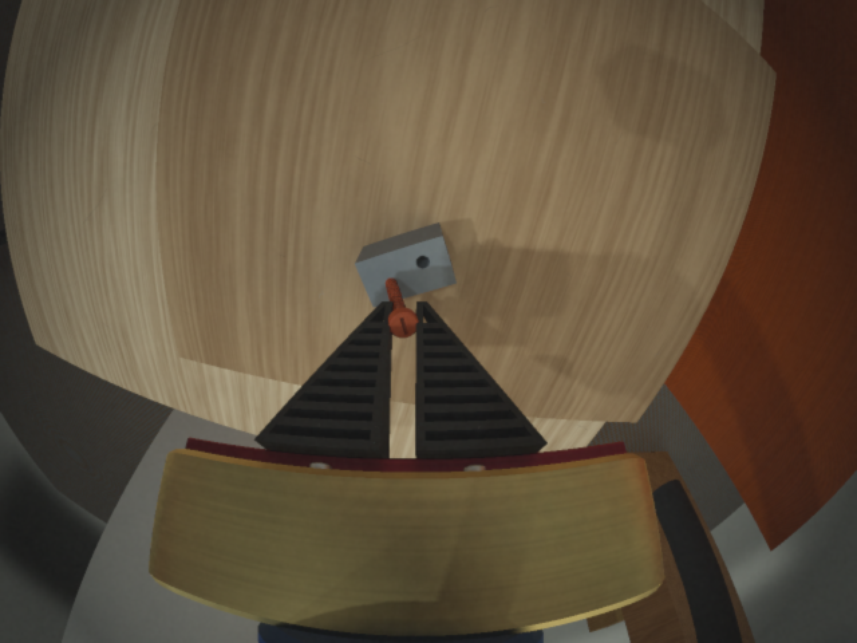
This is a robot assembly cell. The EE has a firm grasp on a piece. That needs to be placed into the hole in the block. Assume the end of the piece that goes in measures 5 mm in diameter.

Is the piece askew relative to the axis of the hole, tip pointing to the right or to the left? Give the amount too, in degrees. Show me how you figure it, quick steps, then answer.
Tip at [391, 282]
30 mm back along its center line: [401, 318]
If it were straight, that would be at [384, 320]
The difference has a component of 17.2 px to the right
At about 3.06 px/mm, that's 17.2 / 3.06 = 5.6 mm
Its tail end leans asin(5.6 / 30) = 11° that way, so its tip points to the left
So: left, 11 deg
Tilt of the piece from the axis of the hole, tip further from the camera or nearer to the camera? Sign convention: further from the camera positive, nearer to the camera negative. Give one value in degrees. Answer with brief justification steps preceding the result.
Tip at [391, 282]
30 mm back along its center line: [401, 318]
If it were straight, that would be at [384, 320]
The difference has a component of 2.3 px nearer to the camera
At about 2.65 px/mm, that's 2.3 / 2.65 = 0.9 mm
Its tail end leans asin(0.9 / 30) = 2° that way, so its tip points further from the camera
So: 2
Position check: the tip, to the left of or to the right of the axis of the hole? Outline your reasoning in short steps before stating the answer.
Tip at [391, 282], hole at [422, 262]
Gap along the axis ≈ 5.3 mm
Pushed straight in, it lands at [392, 277]
Its miss has a component of 29.4 px to the left
Scale that way ≈ 2.41 px/mm
Offset = 29.4 / 2.41 = 12.2 mm
So: left
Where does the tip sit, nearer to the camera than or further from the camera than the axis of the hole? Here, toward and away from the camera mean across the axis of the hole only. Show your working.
Tip at [391, 282], hole at [422, 262]
Gap along the axis ≈ 5.3 mm
Pushed straight in, it lands at [392, 277]
Its miss has a component of 18.1 px further from the camera
Scale that way ≈ 2.24 px/mm
Offset = 18.1 / 2.24 = 8.1 mm
So: further
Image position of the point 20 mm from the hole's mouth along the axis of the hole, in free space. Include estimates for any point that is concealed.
[423, 281]
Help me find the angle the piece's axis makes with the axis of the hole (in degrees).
11 deg
